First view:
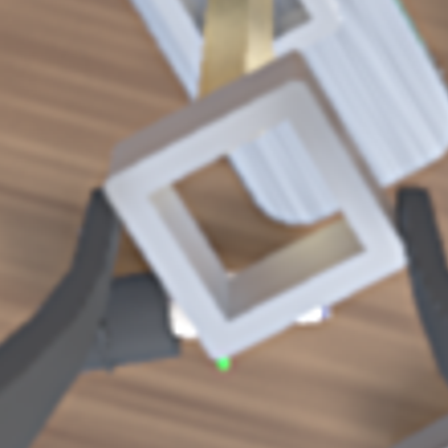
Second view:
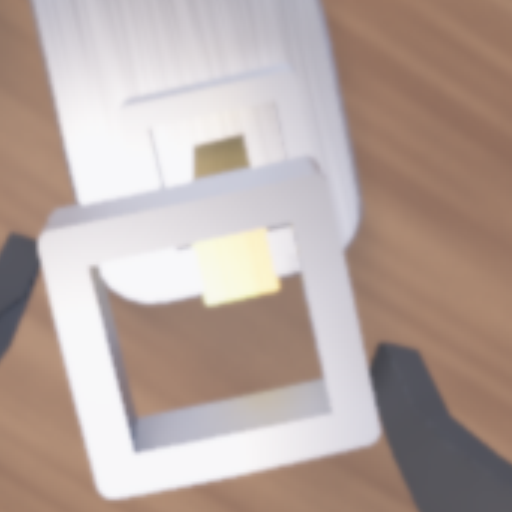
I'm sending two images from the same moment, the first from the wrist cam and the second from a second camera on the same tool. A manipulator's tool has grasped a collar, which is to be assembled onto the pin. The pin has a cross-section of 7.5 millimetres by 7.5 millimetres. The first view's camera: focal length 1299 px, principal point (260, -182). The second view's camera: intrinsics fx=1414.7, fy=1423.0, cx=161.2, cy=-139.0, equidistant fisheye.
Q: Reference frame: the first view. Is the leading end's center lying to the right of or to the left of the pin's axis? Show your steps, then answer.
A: Leading end at (257, 183), pin at (235, 116)
Gap along the axis ≈ 18.9 mm
Pushed straight on, it lands at (257, 113)
Its miss has a component of 21.4 px to the right
Scale that way ≈ 7.86 px/mm
Offset = 21.4 / 7.86 = 2.7 mm
Final answer: right
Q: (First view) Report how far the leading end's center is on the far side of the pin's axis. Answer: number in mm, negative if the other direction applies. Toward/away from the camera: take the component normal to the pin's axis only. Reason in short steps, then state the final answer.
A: The first view: leading end at (257, 183), pin at (235, 116)
The second view: leading end at (210, 311), pin at (235, 262)
Let g be the gap along the axis, d the offset away from the first view's camera, and s the offset to the right in the first view
s ≈ 2.7 mm
In the first view it looks 7.2 mm out along the axis: 0.41 g + 0.91 d - 0.02 s = 7.2
In the second view it looks 4.1 mm out along the axis: 0.26 g - 0.87 d - 0.41 s = 4.1
Solving: g = 18.6 mm, d = -0.4 mm
Final answer: -0.4
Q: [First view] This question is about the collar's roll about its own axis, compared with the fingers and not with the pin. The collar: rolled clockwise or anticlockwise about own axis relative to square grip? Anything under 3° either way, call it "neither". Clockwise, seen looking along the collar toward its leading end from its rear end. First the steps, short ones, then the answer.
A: Across its leading end, its midline runs from (164, 232) to (351, 133)
Square in the fingers, that would run from (149, 183) to (364, 183)
So it's rolled about 30° anticlockwise
Final answer: anticlockwise
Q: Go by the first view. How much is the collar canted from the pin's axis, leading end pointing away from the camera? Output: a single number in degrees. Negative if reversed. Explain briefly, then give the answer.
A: If it were straight, the collar would be seen about 27° from end-on
It's seen about 27° from end-on
Its rear end leans 27 - 27 = 0°
Final answer: 0
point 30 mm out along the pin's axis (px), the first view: (230, 236)
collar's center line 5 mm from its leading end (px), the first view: (257, 204)
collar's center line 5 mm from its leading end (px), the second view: (211, 328)
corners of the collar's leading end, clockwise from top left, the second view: (46, 210), (316, 151), (369, 405), (108, 459)
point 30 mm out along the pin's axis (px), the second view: (245, 354)
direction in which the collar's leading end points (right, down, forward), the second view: [0.02, 0.03, 1.00]
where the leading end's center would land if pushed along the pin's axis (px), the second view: (208, 258)
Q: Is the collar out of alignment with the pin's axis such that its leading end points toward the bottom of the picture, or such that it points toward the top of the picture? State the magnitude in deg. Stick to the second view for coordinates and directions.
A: 0°
